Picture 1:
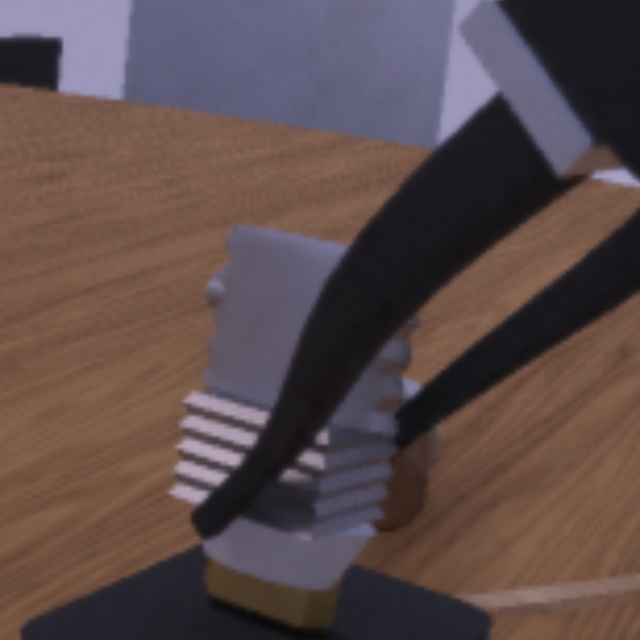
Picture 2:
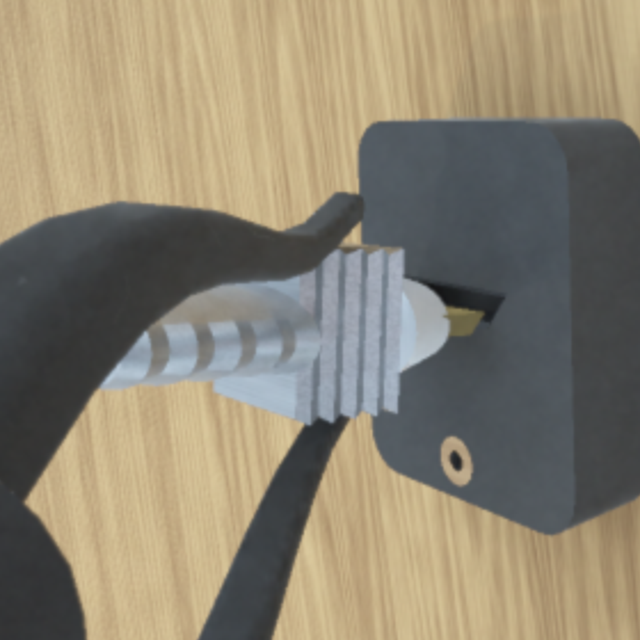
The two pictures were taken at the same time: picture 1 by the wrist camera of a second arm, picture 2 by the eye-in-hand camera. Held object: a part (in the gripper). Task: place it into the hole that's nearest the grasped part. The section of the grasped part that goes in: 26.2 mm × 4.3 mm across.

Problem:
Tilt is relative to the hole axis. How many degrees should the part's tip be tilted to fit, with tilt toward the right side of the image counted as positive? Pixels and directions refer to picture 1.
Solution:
4°
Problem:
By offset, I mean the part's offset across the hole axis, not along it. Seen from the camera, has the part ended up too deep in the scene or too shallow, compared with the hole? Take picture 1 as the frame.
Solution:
Too shallow
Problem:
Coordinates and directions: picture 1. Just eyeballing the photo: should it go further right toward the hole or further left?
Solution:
It should go further right.
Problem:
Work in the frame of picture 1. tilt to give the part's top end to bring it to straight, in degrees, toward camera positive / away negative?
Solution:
+6°
